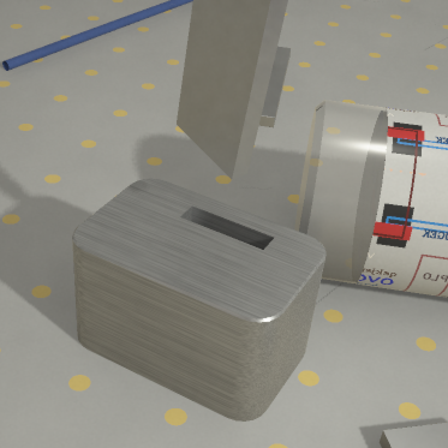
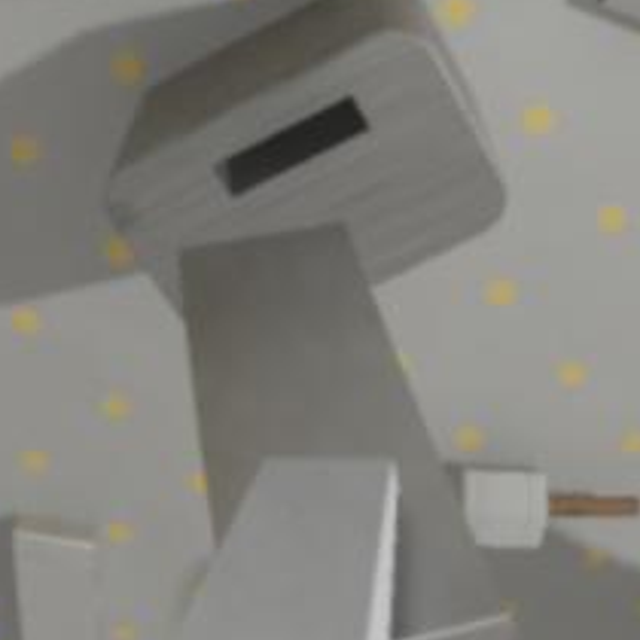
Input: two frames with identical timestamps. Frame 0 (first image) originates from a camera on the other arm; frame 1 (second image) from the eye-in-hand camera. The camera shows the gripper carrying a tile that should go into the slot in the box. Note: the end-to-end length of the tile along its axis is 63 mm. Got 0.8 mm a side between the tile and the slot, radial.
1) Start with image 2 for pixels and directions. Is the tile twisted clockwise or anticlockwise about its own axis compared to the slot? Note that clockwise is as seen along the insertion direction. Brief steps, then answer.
Across its tip, its midline runs from [180, 262] to [346, 235]
Matched to the slot, that would run from [192, 289] to [336, 207]
So it's rolled about 23° clockwise
=> clockwise

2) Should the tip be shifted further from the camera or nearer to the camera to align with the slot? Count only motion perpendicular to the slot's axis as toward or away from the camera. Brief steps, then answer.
Image 2: tip at [263, 249], slot at [290, 147]
Image 1: tip at [210, 149], slot at [226, 227]
Let g be the gap along the axis, d the offset away from image 2's camera, and s the offset to the right in image 2
s ≈ -2.5 mm
In image 2 it looks 12.4 mm out along the axis: 0.41 g + 0.91 d + 0.02 s = 12.4
In image 1 it looks 16.3 mm out along the axis: 0.81 g - 0.3 d - 0.5 s = 16.3
Solving: g = 20.3 mm, d = 4.6 mm
=> nearer

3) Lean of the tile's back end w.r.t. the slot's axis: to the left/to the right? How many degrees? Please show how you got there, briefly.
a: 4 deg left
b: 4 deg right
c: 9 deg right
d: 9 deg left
Tip at [263, 249]
30 mm back along its center line: [301, 403]
If it were straight, that would be at [252, 402]
The difference has a component of 49.7 px to the right
At about 10.31 px/mm, that's 49.7 / 10.31 = 4.8 mm
Its back end leans asin(4.8 / 30) = 9° that way, so its tip points to the left
=> c
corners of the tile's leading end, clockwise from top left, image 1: [176, 124], [191, 119], [247, 174], [231, 180]
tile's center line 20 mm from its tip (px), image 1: [225, 69]
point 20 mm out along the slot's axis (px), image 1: [234, 152]
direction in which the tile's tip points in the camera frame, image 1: [-0.13, 0.65, 0.75]
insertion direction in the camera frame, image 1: [-0.06, 0.76, 0.65]
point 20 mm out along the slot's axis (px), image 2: [286, 217]
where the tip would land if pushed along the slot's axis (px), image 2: [270, 175]
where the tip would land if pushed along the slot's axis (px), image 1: [204, 225]
